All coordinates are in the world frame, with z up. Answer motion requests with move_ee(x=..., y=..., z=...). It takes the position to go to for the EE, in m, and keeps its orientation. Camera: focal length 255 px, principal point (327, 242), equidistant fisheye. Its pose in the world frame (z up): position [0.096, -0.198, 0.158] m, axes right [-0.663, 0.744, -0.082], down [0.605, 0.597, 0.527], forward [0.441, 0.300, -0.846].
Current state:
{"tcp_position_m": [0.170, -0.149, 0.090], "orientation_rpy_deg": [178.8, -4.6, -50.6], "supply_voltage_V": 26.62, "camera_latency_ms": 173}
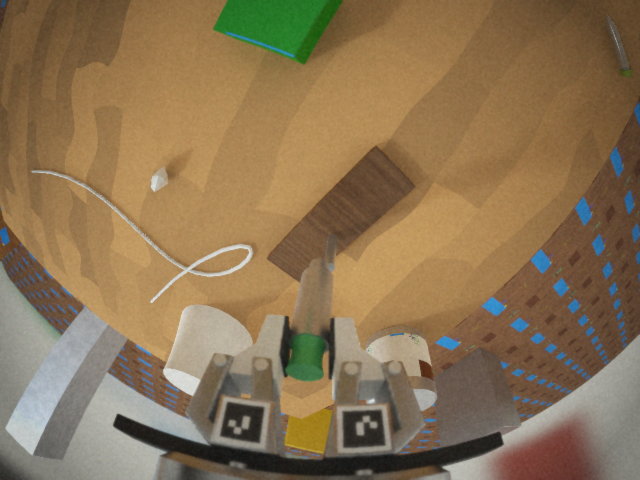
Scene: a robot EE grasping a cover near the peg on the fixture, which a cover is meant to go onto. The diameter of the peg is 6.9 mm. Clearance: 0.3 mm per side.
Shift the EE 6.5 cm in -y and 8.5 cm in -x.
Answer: move_ee(x=0.085, y=-0.214, z=0.090)

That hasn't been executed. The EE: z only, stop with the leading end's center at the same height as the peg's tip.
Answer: move_ee(x=0.170, y=-0.149, z=0.087)
